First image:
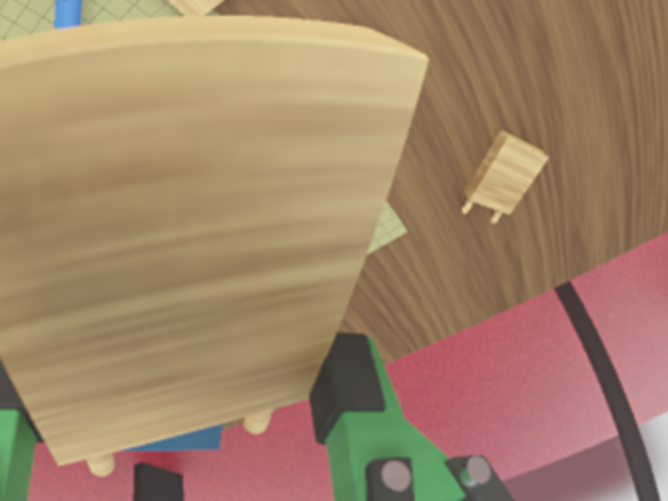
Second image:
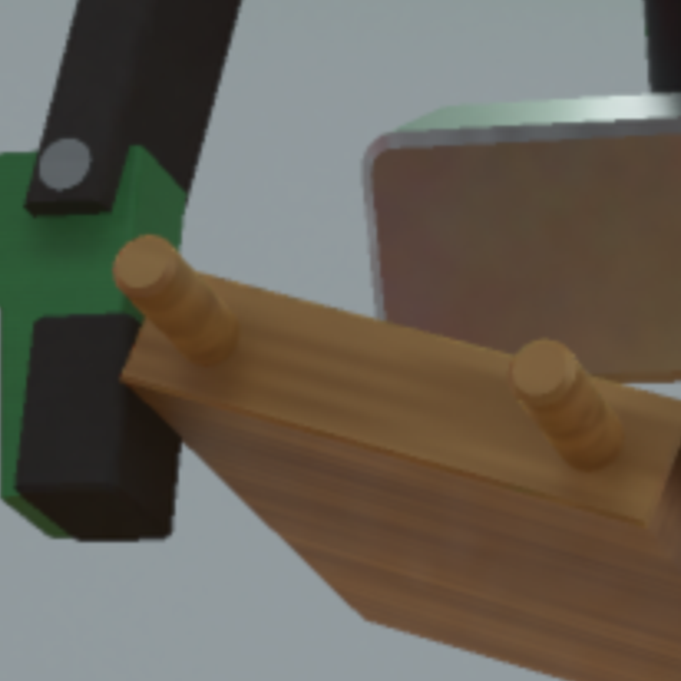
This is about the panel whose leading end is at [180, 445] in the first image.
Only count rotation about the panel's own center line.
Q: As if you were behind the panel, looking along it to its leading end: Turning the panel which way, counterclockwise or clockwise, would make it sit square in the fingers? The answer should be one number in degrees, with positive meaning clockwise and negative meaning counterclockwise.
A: 17.1

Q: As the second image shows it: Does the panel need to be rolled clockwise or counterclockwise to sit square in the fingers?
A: counterclockwise
